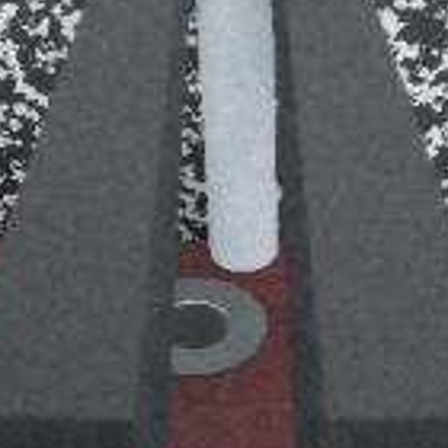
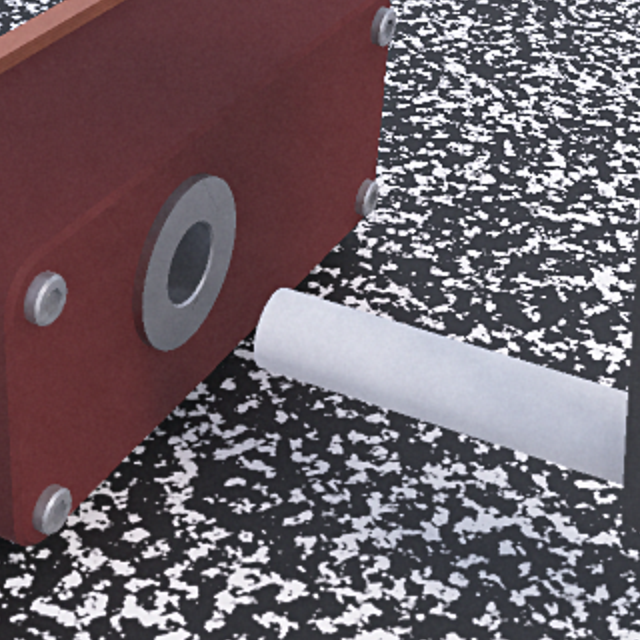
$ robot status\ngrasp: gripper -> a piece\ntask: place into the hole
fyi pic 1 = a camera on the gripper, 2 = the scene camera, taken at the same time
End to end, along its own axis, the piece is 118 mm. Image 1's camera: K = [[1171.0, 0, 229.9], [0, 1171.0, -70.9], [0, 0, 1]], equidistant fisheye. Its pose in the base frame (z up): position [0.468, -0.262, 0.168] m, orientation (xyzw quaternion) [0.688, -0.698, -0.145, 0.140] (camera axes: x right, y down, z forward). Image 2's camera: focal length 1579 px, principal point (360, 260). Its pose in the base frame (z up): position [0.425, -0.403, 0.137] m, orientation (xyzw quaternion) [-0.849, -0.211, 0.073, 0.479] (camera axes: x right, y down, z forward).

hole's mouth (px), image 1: (194, 324)
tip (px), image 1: (243, 249)
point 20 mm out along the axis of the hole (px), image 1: (189, 227)
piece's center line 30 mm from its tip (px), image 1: (237, 83)
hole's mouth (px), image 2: (191, 264)
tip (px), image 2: (273, 327)
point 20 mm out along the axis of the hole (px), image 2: (329, 310)
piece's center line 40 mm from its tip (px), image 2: (587, 426)
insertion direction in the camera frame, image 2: [-0.90, -0.29, 0.33]
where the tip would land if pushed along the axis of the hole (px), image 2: (158, 288)
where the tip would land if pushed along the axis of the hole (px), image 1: (244, 327)
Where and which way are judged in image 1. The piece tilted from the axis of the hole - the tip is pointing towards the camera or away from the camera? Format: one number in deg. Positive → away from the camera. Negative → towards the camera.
+1
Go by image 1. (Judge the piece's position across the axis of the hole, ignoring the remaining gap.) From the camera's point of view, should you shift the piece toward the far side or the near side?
The far side
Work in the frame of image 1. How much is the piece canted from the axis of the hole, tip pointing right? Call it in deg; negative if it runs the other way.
+1
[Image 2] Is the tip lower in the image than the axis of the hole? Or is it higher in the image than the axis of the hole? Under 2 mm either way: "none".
lower
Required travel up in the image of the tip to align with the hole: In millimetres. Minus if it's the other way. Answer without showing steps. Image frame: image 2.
+4
